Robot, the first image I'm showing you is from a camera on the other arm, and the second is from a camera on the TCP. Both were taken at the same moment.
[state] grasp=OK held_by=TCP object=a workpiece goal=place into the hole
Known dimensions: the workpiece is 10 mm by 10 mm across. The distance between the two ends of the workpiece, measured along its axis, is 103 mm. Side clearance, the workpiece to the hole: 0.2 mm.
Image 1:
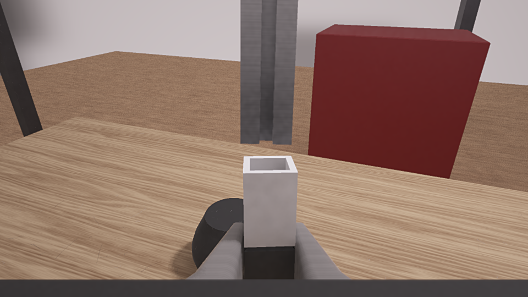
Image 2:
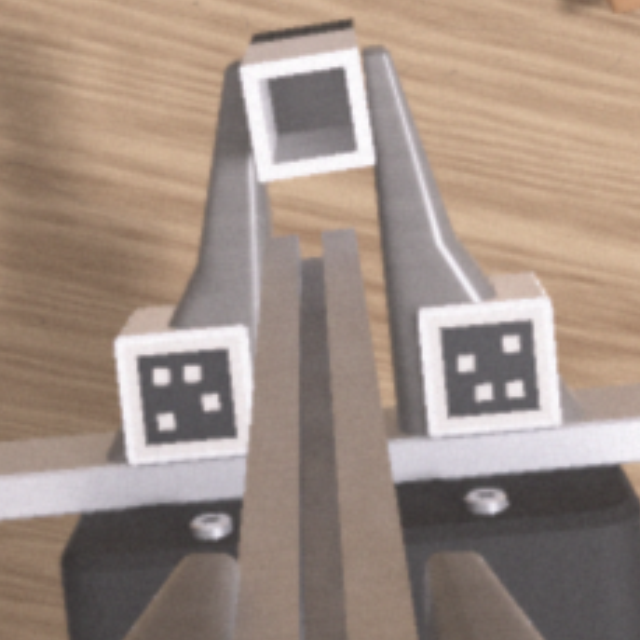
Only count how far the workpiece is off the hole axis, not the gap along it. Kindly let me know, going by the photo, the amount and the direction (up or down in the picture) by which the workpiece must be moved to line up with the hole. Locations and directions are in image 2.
Up, 16 mm
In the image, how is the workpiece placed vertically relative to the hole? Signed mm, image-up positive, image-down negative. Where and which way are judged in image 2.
-16 mm
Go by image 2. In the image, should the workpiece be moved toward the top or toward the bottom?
Top
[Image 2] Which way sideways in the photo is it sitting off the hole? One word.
right
